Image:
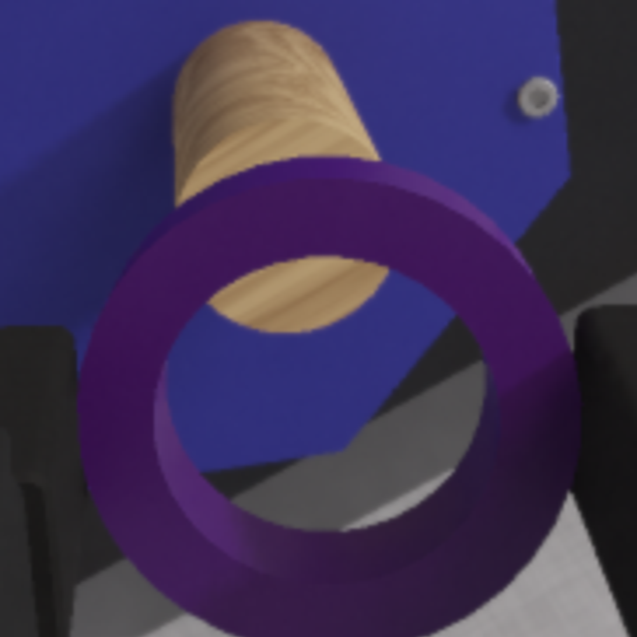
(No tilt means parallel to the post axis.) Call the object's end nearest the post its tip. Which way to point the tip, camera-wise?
Toward the camera.
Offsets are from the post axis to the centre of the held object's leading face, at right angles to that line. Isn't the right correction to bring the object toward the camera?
No
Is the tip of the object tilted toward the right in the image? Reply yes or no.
yes
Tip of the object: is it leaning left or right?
Right.
